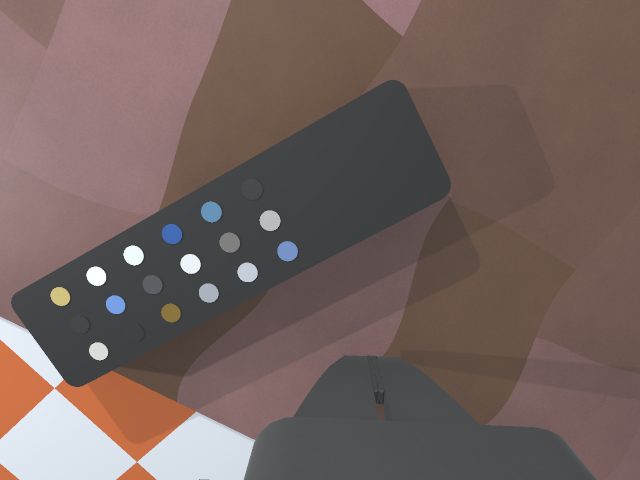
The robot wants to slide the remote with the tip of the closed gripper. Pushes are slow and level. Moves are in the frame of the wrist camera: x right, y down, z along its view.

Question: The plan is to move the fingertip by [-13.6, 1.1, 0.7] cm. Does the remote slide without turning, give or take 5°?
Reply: Yes

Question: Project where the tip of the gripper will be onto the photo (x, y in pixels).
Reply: [29, 382]
